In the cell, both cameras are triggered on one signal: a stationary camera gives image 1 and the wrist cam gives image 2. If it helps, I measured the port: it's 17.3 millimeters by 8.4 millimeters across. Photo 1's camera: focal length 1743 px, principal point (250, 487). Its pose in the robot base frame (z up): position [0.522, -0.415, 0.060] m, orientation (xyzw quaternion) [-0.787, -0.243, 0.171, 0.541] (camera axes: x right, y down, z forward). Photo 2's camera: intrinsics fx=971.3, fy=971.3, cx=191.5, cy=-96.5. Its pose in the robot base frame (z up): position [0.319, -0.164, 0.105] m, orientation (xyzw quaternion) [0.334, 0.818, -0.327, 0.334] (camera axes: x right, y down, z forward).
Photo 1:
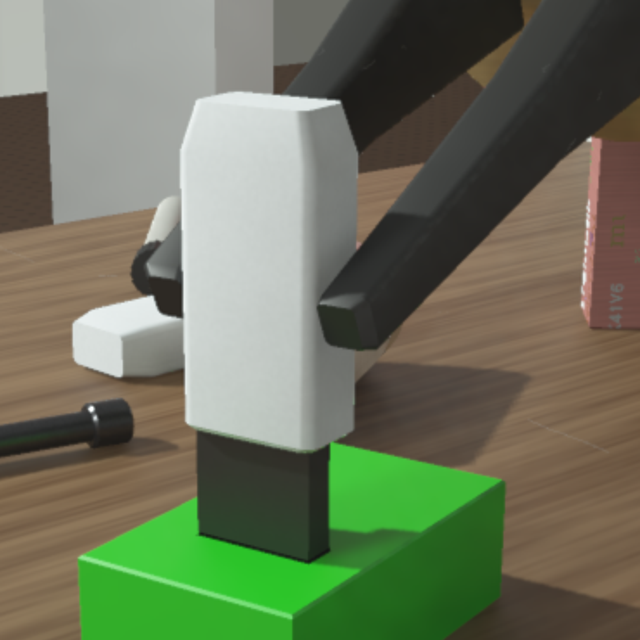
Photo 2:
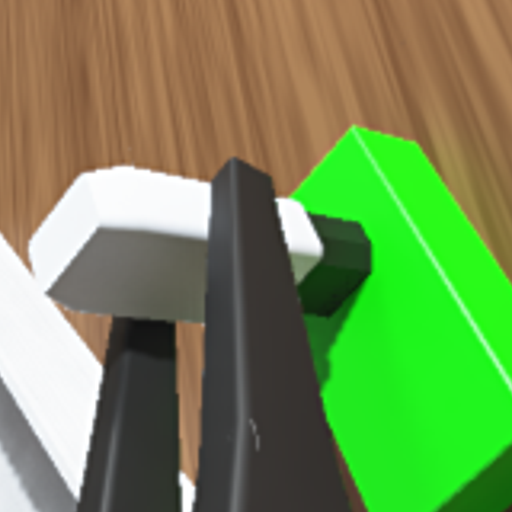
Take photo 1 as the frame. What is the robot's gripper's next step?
It's lined up and straight, so push it straight in.

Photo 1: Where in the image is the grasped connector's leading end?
(269, 537)

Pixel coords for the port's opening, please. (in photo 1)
(270, 538)

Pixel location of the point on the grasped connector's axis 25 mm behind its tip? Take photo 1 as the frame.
(269, 349)

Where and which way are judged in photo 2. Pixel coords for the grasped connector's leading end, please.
(338, 274)

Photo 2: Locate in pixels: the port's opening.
(338, 274)

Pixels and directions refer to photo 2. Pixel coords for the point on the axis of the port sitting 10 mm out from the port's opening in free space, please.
(296, 267)

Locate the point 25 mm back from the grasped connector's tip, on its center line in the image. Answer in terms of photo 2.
(227, 257)

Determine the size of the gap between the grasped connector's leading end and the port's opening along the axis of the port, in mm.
0 mm

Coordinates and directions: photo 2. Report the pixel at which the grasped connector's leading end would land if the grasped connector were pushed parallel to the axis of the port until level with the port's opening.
(339, 274)

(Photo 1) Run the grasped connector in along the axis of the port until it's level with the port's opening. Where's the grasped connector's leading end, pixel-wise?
(269, 538)
